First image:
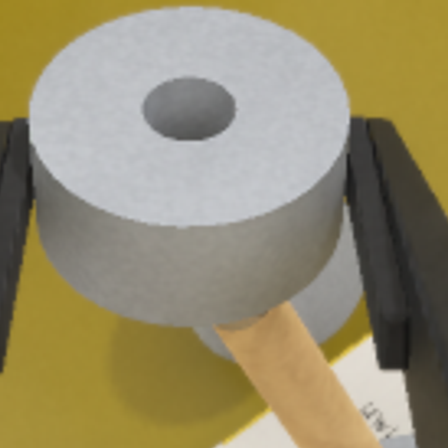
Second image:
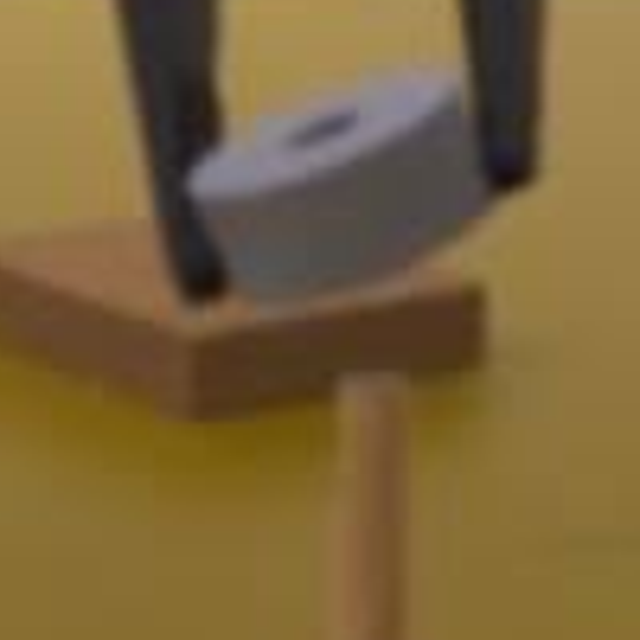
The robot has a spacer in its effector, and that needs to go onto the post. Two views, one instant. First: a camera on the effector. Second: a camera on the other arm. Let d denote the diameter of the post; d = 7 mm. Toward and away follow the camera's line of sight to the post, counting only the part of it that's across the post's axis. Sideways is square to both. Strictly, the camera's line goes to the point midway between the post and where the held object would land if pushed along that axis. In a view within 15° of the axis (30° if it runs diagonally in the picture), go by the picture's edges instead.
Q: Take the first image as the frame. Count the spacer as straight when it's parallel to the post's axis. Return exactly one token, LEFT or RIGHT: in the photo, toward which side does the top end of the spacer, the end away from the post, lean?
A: RIGHT
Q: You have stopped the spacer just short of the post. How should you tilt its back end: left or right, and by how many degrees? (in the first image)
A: Left, 22.8°
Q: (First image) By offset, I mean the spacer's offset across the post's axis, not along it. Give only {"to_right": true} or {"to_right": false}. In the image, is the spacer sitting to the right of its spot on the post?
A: {"to_right": true}
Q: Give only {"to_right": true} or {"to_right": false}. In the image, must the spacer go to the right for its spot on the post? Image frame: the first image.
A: {"to_right": false}
